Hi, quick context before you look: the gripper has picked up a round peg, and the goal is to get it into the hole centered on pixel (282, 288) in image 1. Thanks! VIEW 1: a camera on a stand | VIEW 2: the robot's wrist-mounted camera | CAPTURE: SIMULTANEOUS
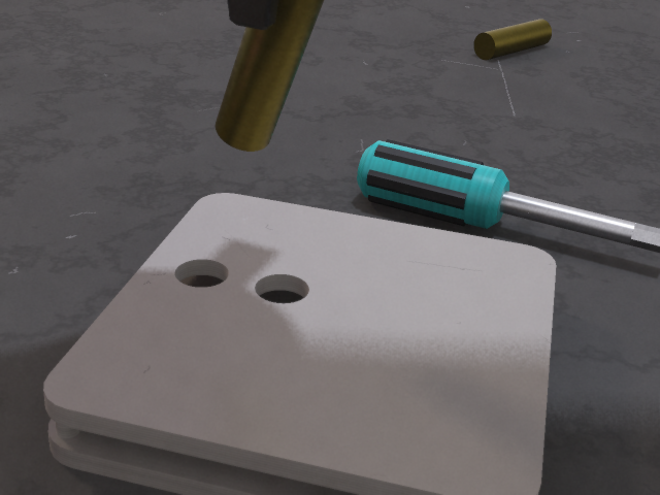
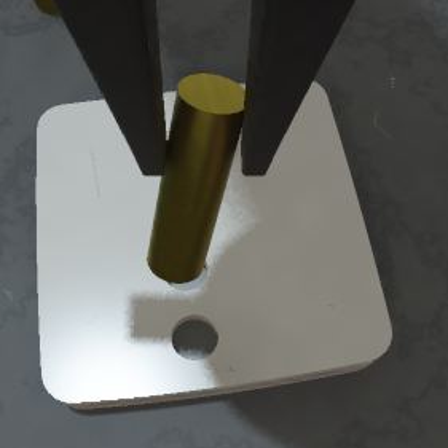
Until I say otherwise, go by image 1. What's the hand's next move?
Tilt the round peg's tail end 14 degrees left and 19 degrees away from the camera, pivoting on its tip. Move the round peg 10.8 mm right and 6.1 mm towards the camera. Then slide it straight in.
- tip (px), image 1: (243, 131)
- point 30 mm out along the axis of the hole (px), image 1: (287, 181)
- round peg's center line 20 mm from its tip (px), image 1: (266, 65)
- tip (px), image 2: (175, 261)
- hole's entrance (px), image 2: (185, 269)
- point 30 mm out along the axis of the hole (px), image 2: (182, 229)
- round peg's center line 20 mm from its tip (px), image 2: (189, 199)
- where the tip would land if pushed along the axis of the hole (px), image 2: (181, 308)
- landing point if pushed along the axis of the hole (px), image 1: (240, 274)
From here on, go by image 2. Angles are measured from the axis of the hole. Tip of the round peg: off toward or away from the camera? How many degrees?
Toward, 20°
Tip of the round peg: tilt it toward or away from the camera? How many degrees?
Away, 20°
